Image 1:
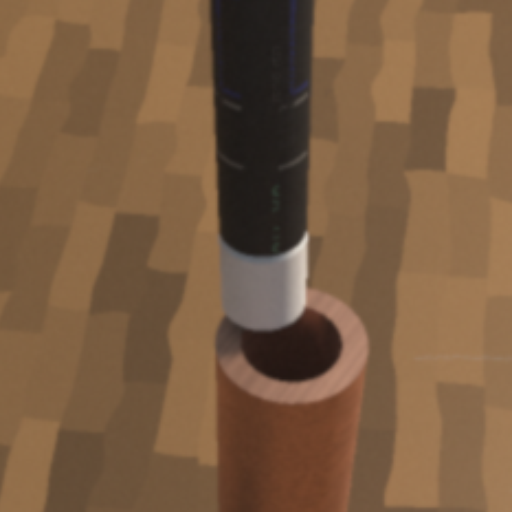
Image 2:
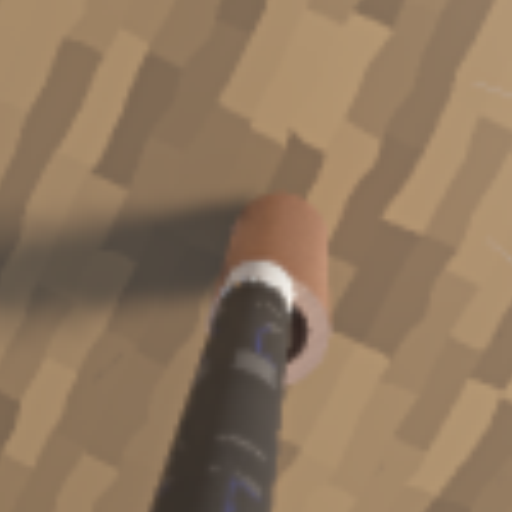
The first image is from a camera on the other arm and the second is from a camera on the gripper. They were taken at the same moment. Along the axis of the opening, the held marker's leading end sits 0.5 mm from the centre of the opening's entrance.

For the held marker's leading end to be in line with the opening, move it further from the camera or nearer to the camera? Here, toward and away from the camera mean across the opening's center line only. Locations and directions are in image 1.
Nearer

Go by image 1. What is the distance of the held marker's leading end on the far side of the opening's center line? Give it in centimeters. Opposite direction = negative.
0.58

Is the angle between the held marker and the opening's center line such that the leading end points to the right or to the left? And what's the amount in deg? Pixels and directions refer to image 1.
Right, 1.5°

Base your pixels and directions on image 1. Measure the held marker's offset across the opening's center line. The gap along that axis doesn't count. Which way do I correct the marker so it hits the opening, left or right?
right

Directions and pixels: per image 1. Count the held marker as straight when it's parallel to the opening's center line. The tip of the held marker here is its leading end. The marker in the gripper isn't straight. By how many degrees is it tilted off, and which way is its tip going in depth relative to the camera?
3.8°, tip toward the camera

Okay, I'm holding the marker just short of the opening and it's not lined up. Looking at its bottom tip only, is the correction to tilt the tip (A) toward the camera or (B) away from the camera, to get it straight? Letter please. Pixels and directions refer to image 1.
B

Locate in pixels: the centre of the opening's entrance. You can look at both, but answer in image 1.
(291, 343)

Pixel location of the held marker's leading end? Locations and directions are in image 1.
(263, 306)

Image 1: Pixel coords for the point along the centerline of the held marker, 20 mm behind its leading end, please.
(262, 183)

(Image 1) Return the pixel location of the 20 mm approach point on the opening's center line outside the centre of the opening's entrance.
(298, 229)

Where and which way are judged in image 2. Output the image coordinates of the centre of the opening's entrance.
(267, 331)

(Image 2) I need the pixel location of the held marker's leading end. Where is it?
(258, 292)

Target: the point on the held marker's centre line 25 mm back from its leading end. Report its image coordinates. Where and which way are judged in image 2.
(249, 337)

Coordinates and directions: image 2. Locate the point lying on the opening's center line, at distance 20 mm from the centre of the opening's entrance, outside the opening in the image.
(261, 379)

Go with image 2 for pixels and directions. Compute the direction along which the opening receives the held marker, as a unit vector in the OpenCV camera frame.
[0.01, -0.12, 0.99]

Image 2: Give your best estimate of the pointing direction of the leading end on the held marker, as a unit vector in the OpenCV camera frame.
[0.01, -0.05, 1.00]

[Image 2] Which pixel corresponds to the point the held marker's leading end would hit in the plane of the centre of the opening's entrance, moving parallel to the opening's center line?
(258, 291)

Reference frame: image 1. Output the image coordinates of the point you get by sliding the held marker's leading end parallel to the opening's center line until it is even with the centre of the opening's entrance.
(263, 308)
